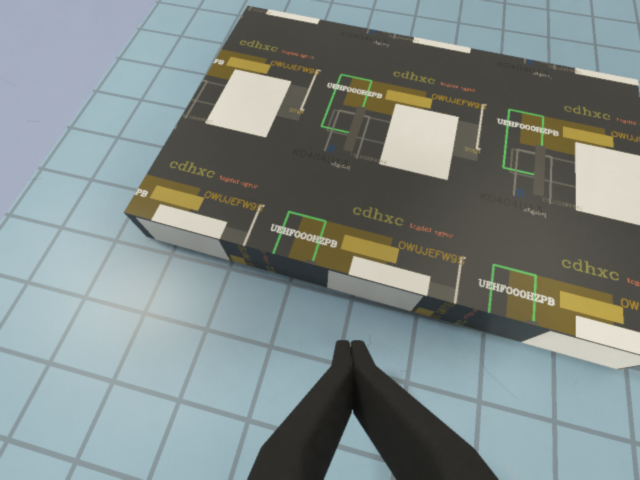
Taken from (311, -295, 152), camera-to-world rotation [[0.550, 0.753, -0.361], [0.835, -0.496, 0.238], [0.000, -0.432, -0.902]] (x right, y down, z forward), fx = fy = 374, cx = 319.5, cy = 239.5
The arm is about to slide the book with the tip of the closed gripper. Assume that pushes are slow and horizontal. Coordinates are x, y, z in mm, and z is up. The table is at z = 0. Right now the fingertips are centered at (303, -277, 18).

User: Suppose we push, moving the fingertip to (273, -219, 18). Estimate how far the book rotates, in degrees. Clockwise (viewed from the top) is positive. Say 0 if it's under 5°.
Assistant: -11

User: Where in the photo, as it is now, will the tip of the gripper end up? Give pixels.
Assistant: (423, 219)

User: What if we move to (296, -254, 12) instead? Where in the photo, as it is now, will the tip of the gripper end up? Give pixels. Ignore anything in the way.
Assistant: (388, 316)

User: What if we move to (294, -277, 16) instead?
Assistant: (334, 342)
